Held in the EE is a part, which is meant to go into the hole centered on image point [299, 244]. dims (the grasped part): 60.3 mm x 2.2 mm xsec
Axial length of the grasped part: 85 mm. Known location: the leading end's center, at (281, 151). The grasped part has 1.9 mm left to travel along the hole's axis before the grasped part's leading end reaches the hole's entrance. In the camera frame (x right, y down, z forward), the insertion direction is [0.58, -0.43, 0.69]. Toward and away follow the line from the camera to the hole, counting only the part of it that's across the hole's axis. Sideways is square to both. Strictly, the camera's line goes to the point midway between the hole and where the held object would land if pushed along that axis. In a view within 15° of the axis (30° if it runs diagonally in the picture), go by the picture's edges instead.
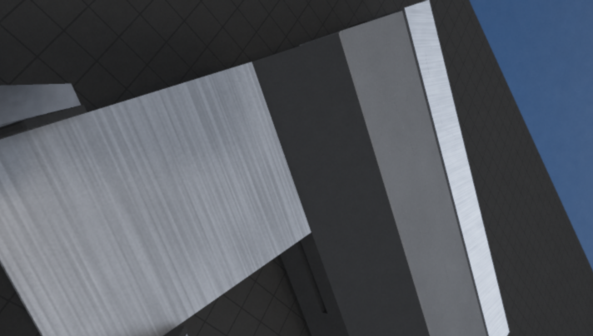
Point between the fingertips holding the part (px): (120, 231)
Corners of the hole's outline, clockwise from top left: (268, 169), (273, 169), (327, 313), (322, 312)
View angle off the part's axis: 51°
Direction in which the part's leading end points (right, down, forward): [0.61, -0.41, 0.67]
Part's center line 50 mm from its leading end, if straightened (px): (155, 219)
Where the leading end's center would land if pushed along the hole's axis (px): (285, 149)

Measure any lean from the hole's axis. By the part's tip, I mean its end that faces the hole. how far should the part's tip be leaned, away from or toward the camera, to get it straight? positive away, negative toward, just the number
+2°

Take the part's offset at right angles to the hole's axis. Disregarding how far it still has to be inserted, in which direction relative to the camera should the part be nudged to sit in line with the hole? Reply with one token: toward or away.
away

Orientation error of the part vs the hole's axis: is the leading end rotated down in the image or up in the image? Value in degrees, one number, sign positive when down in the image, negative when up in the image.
2

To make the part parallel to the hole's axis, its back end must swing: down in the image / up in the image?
Down

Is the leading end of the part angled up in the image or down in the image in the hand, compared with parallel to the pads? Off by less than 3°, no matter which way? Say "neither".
neither
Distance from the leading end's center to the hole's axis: 38.5 mm
